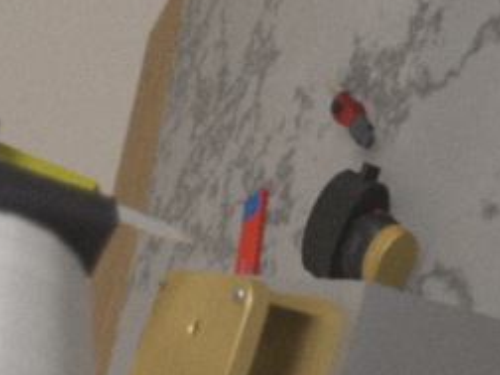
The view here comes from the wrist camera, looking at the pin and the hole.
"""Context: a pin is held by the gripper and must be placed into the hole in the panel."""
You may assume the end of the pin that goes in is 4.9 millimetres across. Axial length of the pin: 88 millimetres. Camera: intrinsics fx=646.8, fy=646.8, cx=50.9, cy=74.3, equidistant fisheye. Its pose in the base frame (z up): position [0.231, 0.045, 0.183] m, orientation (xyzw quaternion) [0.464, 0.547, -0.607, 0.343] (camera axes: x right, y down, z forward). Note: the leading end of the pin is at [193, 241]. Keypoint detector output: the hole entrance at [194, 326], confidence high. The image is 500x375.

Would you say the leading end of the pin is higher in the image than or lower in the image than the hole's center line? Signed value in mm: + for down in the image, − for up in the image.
-24

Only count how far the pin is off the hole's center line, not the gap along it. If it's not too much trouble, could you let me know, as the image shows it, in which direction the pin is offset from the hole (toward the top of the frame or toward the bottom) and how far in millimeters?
Toward the top of the frame, 24 mm

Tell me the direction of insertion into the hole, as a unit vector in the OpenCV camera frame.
[0.94, 0.35, 0.03]

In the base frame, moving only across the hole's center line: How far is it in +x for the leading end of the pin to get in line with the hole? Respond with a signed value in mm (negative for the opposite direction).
23

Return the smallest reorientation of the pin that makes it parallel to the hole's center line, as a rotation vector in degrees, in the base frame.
[-12, 3, 0]

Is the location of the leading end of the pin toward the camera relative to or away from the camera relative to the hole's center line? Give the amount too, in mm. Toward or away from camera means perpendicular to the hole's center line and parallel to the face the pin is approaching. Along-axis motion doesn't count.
11 mm away

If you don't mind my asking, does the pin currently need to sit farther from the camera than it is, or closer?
closer

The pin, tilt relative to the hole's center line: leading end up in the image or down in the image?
down

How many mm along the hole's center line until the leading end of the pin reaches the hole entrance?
4 mm

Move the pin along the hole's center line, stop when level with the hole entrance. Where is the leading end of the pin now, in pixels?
[206, 245]

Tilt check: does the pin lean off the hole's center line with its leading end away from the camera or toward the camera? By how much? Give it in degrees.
12 deg toward

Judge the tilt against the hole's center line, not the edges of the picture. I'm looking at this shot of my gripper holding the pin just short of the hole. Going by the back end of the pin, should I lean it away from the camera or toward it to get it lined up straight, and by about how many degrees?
Toward the camera, 12°

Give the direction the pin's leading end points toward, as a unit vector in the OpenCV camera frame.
[0.92, 0.36, -0.18]

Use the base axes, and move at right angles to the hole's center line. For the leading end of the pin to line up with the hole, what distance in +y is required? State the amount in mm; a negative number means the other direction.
12

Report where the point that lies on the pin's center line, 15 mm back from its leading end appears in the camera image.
[147, 223]

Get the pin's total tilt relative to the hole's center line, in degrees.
12
